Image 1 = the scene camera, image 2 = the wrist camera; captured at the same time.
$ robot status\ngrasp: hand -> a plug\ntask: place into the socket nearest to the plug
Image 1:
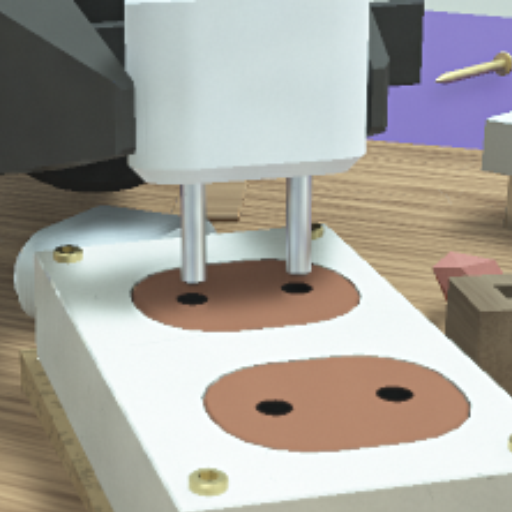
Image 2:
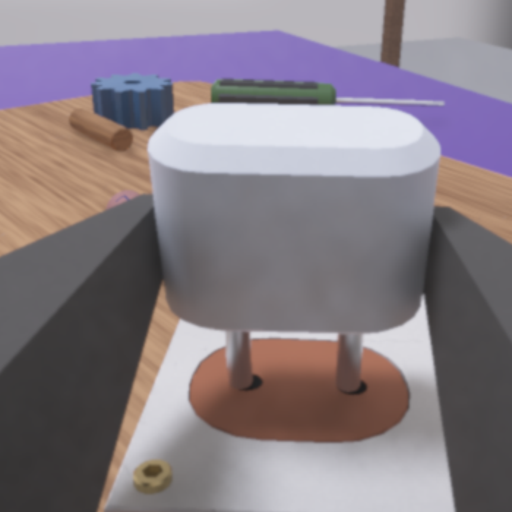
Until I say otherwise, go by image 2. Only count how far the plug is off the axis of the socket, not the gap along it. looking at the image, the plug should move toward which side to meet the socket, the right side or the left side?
the right side
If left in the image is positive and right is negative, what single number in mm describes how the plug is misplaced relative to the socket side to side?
+1 mm
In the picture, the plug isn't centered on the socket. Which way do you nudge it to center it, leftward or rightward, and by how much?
Rightward, 1 mm
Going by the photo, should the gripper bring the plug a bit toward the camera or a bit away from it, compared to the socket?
A bit away from the camera, 2 mm.
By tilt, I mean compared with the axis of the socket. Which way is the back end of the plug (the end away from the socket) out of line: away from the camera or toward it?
Toward it
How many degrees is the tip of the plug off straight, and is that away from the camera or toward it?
11°, away from the camera
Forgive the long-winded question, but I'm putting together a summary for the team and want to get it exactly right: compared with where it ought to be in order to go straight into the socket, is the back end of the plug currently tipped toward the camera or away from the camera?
Toward
